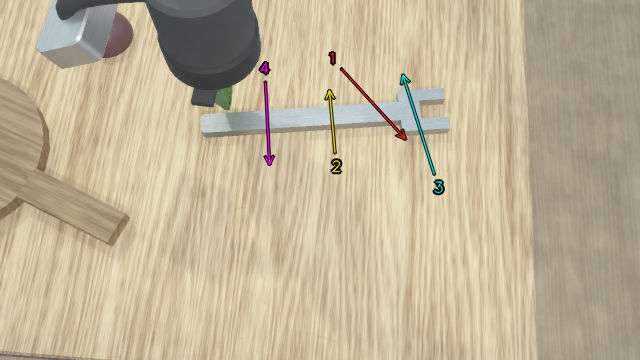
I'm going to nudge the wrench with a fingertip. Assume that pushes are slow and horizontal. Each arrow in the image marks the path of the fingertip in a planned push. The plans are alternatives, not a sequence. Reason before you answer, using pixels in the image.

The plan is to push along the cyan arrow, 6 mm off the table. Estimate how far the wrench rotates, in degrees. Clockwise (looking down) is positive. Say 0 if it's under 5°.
Center of mass: [335, 117]
Path: [434, 174] to [402, 75]
Looking along the push, its line passes 66 mm right of the center of mass.
Pushing on the right turns it counterclockwise.
Answer: -27

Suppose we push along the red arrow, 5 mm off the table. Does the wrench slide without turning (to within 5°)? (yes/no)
Center of mass: [335, 117]
Path: [341, 68] to [405, 138]
Looking along the push, its line passes 33 mm left of the center of mass.
Pushing on the left turns it clockwise.
Answer: no
